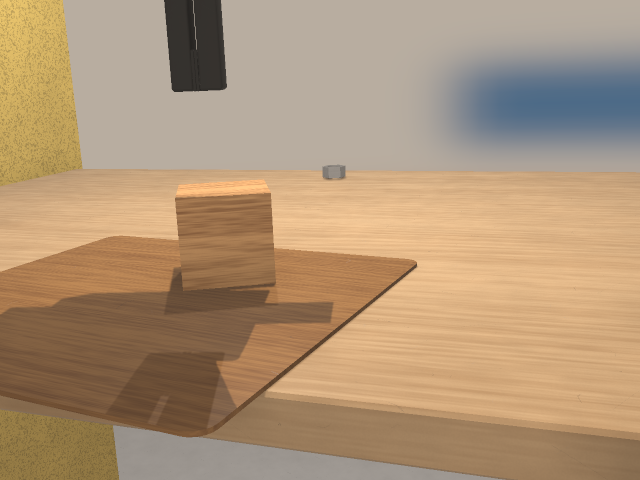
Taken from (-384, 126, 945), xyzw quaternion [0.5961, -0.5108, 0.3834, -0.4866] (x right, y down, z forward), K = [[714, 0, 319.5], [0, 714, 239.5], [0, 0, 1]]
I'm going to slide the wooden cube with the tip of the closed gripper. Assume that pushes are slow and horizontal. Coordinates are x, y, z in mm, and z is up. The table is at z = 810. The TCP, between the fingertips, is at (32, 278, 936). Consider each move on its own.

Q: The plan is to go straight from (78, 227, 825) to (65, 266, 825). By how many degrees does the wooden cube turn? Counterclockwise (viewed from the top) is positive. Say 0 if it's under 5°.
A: -17

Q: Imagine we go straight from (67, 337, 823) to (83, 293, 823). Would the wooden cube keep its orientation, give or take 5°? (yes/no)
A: no

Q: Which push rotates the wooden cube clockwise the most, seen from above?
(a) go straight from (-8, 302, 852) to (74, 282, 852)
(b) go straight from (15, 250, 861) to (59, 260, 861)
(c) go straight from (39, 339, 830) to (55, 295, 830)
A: (a)
